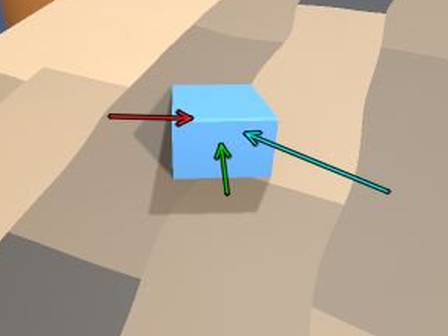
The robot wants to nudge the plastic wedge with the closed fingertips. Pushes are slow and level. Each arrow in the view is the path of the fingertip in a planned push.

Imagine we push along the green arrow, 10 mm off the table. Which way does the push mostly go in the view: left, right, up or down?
up

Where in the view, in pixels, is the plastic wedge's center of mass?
(218, 123)

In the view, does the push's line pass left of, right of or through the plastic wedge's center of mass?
Through it

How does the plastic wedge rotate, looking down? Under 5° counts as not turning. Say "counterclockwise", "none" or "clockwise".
none
